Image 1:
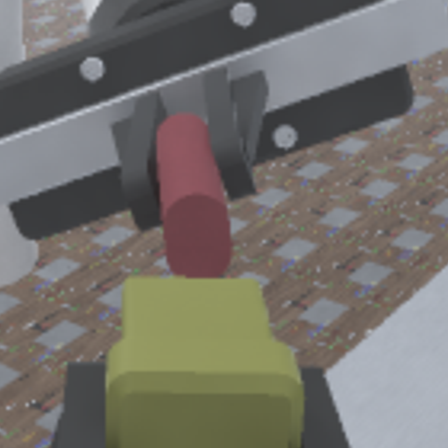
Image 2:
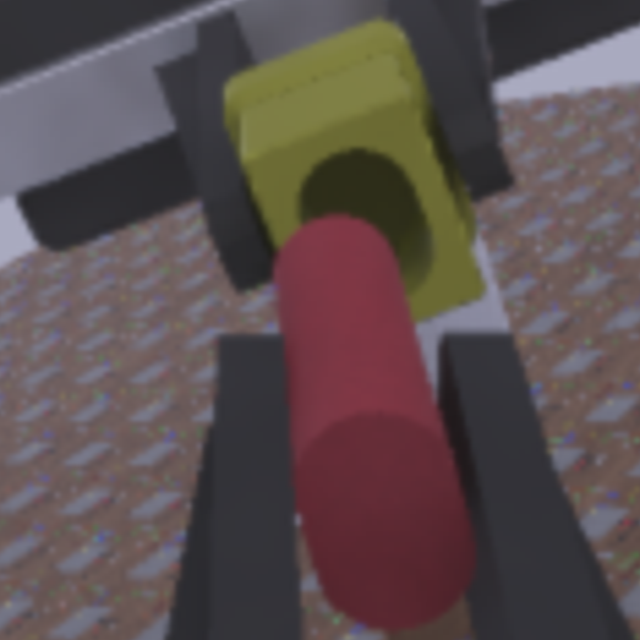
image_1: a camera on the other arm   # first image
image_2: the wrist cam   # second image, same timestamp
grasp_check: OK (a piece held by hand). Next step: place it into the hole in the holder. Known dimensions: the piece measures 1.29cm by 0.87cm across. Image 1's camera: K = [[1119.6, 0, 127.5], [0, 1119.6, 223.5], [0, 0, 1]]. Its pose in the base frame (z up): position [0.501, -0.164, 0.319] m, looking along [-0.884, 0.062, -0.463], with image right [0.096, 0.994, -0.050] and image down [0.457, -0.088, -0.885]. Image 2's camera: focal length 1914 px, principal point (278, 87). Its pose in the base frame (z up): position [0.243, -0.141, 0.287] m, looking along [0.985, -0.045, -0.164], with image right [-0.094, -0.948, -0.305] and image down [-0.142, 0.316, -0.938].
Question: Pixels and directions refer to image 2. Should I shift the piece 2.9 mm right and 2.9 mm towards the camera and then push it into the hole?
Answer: Not yet. That move goes the wrong way. Turn the piece 6.4 degrees counterclockwise, as seen from its rear end. Move the piece 2.9 mm right and 2.9 mm away from the camera. Then guide it straight in.

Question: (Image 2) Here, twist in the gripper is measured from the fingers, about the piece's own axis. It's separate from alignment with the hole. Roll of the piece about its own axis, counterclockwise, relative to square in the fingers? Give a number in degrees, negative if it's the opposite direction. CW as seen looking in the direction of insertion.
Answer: 15.3
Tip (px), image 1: (197, 239)
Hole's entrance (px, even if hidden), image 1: (188, 353)
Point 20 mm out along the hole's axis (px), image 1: (179, 274)
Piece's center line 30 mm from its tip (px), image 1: (185, 160)
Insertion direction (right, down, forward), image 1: [0.00, 0.40, -0.92]
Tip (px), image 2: (343, 302)
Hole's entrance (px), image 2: (366, 228)
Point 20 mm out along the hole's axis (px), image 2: (387, 313)
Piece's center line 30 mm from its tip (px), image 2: (378, 490)
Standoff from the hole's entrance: 23.7 mm
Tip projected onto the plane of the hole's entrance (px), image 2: (325, 203)
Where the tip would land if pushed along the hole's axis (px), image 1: (210, 327)

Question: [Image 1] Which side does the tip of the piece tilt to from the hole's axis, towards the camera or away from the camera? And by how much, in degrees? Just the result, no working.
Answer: 0.0 degrees
